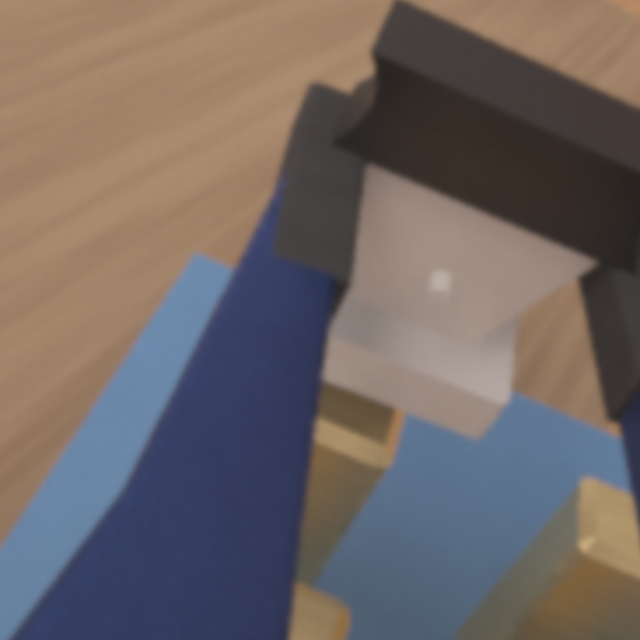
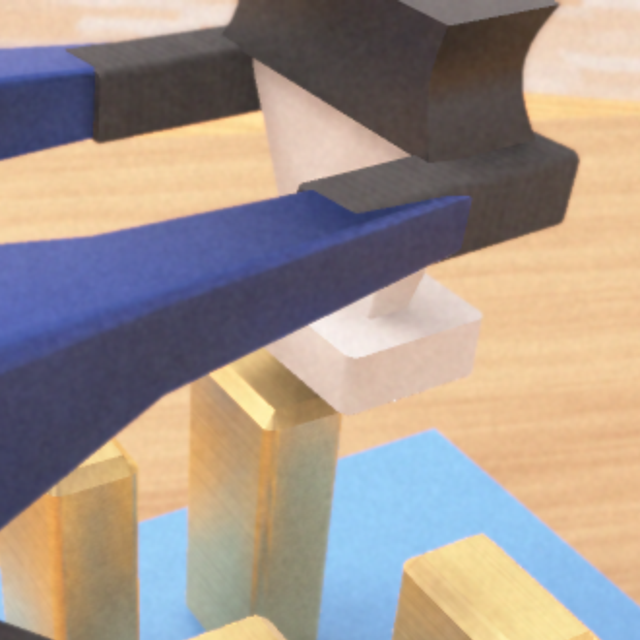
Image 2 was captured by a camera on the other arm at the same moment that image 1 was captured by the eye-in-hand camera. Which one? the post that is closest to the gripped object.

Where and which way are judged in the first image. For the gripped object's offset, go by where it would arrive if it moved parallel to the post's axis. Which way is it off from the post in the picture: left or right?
Right
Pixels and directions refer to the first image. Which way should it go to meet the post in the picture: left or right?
Left
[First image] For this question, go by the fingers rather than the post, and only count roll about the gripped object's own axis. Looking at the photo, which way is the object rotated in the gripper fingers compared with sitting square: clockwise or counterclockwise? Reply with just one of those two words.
clockwise
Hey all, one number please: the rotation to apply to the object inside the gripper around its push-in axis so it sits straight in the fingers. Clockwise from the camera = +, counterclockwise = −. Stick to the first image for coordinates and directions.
-8°
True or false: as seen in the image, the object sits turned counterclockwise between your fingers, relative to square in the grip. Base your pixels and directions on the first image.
False
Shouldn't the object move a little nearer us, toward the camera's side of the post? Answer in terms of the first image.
Yes
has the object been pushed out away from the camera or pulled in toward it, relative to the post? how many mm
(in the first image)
pushed out away from the camera, 8.7 mm
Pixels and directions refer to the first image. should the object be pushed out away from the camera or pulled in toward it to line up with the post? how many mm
pulled in toward the camera, 8.7 mm
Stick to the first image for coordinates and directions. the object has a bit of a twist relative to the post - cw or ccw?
ccw
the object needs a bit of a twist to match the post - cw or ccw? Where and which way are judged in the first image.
cw
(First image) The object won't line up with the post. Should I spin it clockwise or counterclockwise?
Spin it 2° clockwise.
